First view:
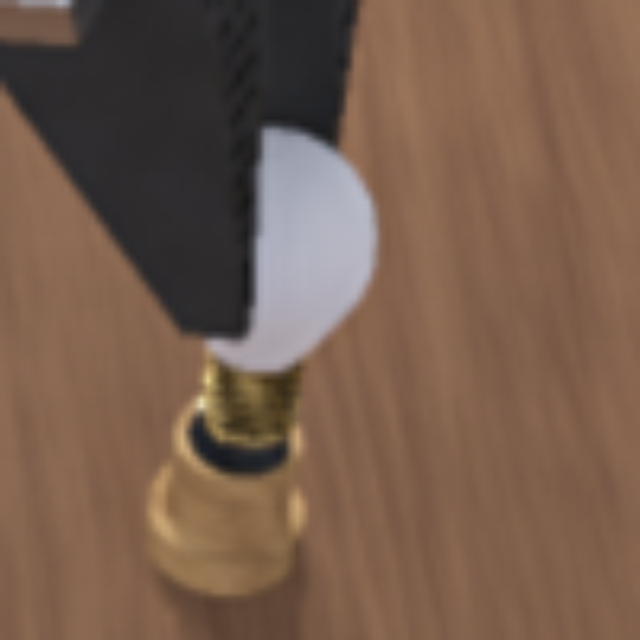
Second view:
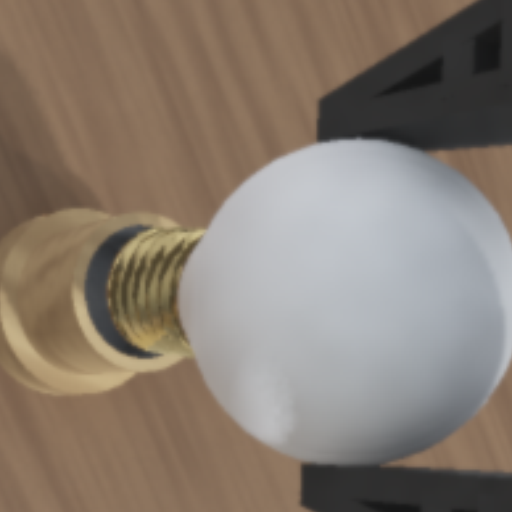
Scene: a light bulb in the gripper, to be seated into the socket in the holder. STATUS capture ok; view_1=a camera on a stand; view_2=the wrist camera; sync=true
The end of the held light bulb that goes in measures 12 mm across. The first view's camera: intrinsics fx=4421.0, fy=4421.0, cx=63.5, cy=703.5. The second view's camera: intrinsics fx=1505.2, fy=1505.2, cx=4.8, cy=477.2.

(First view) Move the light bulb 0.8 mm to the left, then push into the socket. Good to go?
No. Tilt the light bulb's tail end 4° to the right and 8° toward the viewer, pivoting on its leading end. Then make that move, and push it straight in.
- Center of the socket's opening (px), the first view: [239, 437]
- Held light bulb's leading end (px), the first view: [250, 418]
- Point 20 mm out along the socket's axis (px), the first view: [259, 325]
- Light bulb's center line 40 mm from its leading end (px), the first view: [274, 150]
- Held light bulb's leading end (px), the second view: [155, 290]
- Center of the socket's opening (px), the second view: [143, 292]
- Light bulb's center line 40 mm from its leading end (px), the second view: [470, 314]
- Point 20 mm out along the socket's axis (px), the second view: [257, 274]
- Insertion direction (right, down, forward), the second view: [-0.41, -0.04, 0.91]
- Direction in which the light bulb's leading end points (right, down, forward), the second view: [-0.49, -0.15, 0.86]
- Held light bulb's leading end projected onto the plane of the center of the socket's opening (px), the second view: [136, 293]
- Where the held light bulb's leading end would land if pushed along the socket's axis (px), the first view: [246, 439]
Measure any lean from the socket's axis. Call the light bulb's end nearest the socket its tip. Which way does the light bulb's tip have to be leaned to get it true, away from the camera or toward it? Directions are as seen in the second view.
Away
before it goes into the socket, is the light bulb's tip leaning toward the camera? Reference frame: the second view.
yes
